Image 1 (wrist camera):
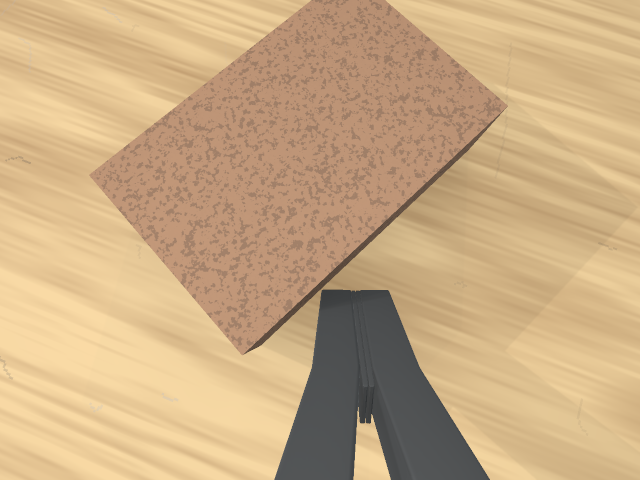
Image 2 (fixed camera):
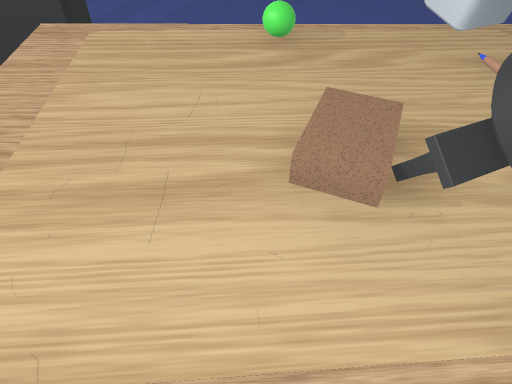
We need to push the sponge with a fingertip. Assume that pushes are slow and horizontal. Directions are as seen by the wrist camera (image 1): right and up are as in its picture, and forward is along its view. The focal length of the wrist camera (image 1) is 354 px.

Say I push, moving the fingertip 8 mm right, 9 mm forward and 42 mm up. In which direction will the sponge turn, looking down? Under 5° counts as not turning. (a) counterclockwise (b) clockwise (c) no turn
a

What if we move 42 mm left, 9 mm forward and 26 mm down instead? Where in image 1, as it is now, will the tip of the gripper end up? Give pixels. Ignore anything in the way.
(225, 380)
